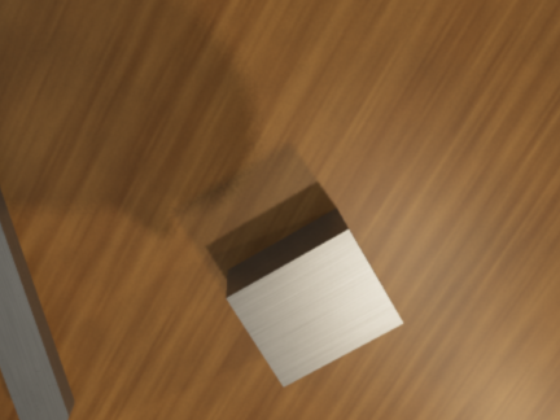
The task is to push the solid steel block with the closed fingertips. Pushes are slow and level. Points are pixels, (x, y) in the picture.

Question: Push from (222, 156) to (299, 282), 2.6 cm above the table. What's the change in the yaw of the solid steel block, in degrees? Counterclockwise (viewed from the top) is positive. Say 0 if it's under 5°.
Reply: 0
